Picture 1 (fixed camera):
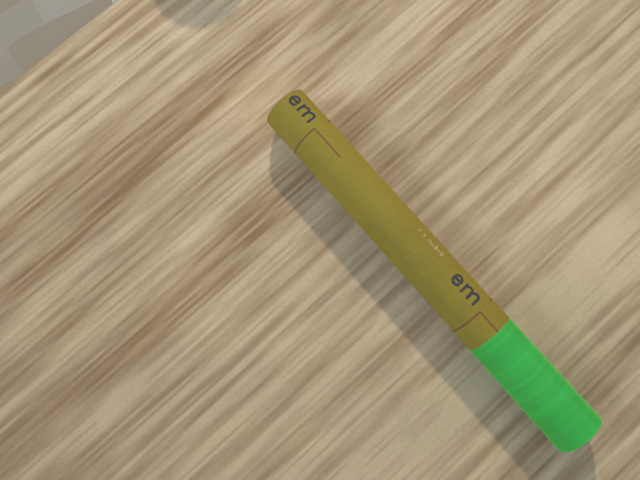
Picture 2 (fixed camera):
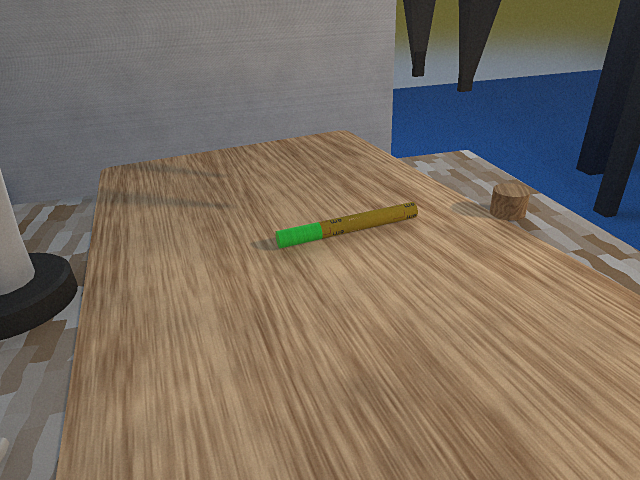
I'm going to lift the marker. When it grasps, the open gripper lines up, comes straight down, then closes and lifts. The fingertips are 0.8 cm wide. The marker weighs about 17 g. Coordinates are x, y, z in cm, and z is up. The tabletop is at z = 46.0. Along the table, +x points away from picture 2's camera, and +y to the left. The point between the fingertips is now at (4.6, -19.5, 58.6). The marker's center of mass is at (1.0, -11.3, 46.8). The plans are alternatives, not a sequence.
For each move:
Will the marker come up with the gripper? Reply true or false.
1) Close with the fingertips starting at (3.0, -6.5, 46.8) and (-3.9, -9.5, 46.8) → true
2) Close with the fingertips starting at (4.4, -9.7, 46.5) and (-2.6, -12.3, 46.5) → true
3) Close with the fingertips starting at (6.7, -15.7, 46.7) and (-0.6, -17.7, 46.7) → true
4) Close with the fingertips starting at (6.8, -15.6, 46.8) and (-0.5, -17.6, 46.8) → true
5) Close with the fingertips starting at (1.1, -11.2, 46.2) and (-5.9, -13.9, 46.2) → false
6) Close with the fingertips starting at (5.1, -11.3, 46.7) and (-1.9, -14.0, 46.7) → true
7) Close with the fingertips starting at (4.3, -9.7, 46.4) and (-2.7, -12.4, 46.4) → true
